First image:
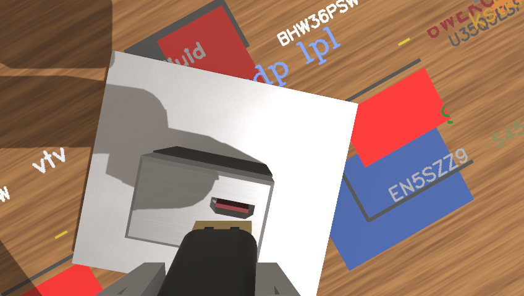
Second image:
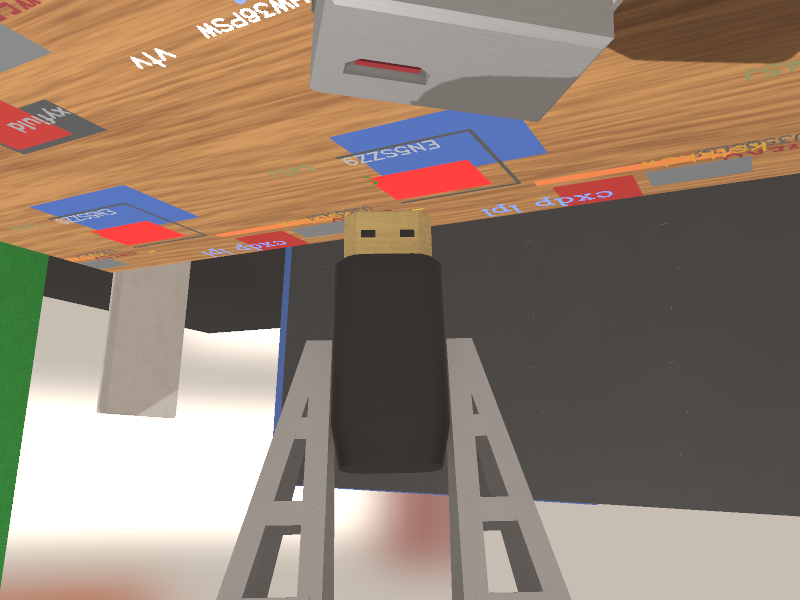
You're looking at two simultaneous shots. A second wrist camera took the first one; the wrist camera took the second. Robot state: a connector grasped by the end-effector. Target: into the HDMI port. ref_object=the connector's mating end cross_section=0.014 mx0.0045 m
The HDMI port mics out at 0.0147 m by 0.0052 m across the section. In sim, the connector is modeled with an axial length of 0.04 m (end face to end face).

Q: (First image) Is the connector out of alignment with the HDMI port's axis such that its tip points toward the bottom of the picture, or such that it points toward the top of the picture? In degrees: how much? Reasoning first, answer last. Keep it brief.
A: Tip at (224, 228)
20 mm back along its center line: (212, 277)
If it were straight, that would be at (217, 258)
The difference has a component of 19.2 px toward the bottom of the picture
At about 5.06 px/mm, that's 19.2 / 5.06 = 3.8 mm
Its tail end leans asin(3.8 / 20) = 11° that way, so its tip points toward the top of the picture
Answer: 11° up

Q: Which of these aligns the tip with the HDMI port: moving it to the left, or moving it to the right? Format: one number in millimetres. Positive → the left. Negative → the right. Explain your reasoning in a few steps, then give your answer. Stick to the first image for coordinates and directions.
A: Tip at (224, 228), HDMI port at (231, 208)
Gap along the axis ≈ 25.7 mm
Pushed straight in, it lands at (229, 205)
Its miss has a component of 2.4 px to the left
Scale that way ≈ 3.02 px/mm
Offset = 2.4 / 3.02 = 0.8 mm
Answer: -0.8

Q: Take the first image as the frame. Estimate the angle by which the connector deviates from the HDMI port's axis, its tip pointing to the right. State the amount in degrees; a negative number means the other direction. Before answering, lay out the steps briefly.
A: Tip at (224, 228)
20 mm back along its center line: (212, 277)
If it were straight, that would be at (217, 258)
The difference has a component of 4.8 px to the left
At about 5.2 px/mm, that's 4.8 / 5.2 = 0.9 mm
Its tail end leans asin(0.9 / 20) = 3° that way, so its tip points to the right
Answer: 3

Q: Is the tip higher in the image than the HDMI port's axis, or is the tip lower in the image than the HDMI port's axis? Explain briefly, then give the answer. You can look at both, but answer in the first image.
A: Tip at (224, 228), HDMI port at (231, 208)
Gap along the axis ≈ 25.7 mm
Pushed straight in, it lands at (229, 205)
Its miss has a component of 3.0 px toward the top of the picture
Scale that way ≈ 2.98 px/mm
Offset = 3.0 / 2.98 = 1.0 mm
Answer: higher

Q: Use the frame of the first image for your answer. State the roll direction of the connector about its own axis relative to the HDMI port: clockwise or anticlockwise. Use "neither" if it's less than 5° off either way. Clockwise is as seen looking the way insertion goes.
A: anticlockwise

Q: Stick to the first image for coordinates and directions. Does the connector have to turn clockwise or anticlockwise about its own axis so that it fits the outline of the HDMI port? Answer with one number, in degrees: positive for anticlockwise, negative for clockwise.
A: -12
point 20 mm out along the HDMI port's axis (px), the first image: (228, 225)
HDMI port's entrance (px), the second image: (387, 71)
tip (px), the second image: (387, 217)
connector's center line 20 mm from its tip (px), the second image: (389, 331)
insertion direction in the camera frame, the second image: [0.03, -0.98, 0.22]
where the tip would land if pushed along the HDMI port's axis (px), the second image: (392, 74)

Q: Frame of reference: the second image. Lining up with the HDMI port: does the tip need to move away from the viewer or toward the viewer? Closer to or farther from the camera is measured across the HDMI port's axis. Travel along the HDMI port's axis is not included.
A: toward

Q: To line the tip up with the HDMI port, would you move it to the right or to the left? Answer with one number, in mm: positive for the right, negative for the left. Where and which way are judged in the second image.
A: -0.8

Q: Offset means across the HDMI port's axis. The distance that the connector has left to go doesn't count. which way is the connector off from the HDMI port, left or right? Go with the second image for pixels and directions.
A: right
